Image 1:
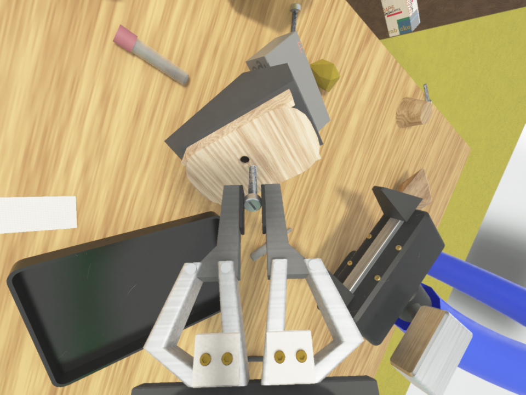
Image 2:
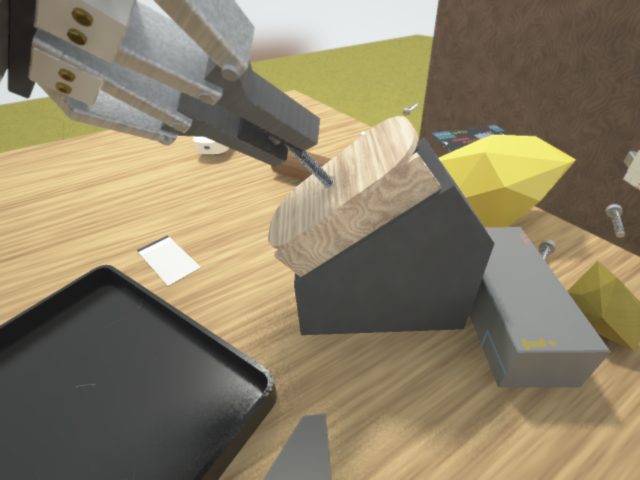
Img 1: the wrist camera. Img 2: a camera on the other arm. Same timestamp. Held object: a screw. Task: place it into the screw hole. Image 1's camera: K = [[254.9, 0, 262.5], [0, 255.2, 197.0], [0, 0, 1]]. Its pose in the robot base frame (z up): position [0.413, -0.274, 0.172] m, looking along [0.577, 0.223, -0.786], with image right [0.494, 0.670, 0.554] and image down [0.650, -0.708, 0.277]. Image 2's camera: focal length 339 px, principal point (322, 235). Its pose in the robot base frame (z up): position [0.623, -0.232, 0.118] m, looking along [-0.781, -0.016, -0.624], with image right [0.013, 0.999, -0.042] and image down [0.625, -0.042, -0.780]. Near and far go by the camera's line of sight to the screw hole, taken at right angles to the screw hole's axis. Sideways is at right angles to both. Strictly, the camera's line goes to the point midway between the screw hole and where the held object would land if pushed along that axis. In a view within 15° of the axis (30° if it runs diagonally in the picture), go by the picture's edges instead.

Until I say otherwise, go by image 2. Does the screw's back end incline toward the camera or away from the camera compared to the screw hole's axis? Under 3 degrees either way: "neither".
neither

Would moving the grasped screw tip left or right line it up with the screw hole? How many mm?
left, 0.2 mm

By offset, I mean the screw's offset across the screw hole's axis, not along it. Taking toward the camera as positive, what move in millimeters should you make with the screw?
-6.5 mm

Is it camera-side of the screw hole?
Yes.
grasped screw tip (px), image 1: (253, 168)
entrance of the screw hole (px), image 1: (244, 161)
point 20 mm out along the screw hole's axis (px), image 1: (243, 181)
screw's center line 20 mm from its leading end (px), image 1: (252, 188)
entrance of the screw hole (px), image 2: (327, 182)
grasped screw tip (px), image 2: (330, 184)
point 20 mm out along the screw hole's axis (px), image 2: (298, 152)
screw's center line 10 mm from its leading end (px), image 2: (315, 169)
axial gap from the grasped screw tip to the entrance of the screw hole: 1.3 mm
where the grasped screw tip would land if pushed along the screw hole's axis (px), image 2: (332, 186)
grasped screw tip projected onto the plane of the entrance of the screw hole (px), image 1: (253, 166)

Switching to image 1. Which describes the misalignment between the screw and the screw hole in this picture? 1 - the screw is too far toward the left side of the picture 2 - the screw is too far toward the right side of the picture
2

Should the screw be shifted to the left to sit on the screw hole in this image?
Yes
